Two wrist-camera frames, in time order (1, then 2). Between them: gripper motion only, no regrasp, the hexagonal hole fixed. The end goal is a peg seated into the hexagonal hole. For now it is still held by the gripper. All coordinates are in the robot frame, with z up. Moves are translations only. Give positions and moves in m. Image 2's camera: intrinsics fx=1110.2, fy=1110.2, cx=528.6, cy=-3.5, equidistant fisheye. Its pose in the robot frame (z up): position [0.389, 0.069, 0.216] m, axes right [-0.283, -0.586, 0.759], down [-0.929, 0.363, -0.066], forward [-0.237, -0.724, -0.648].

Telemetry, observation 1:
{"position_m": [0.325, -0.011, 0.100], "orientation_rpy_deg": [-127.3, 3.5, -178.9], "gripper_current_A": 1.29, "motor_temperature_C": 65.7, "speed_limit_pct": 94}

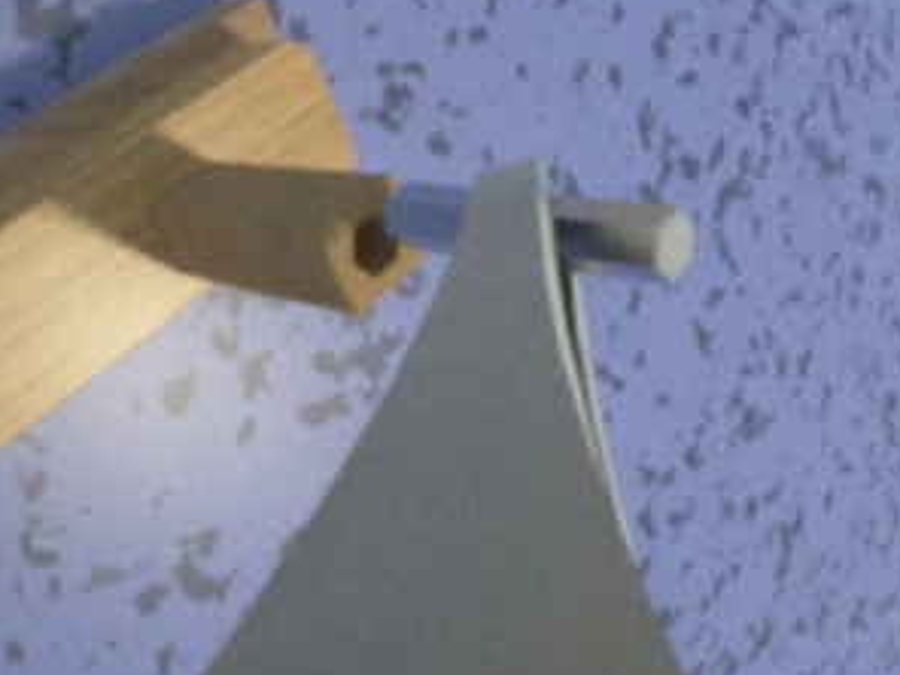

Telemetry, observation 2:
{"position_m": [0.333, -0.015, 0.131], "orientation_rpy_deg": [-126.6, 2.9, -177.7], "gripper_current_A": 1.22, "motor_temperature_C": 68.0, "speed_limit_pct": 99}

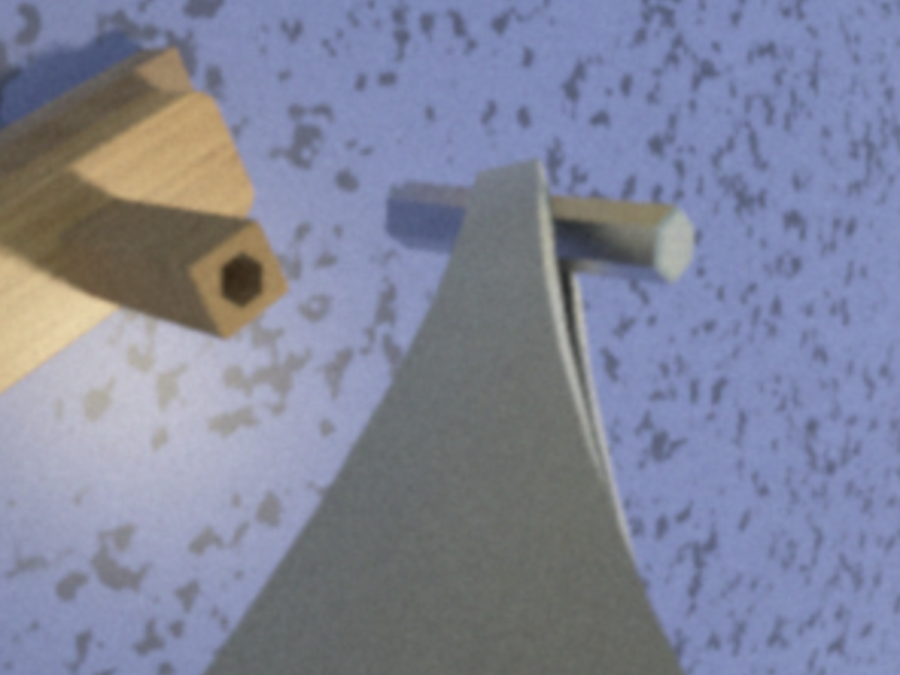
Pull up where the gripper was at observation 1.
[0.325, -0.011, 0.100]
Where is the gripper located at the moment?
[0.333, -0.015, 0.131]
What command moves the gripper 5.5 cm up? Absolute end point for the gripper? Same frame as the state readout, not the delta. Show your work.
Now at [0.333, -0.015, 0.131]
Move by [0.000, 0.000, 0.055]
x: 0.333 + 0.000 = 0.333
y: -0.015 + 0.000 = -0.015
z: 0.131 + 0.055 = 0.186
=> [0.333, -0.015, 0.186]
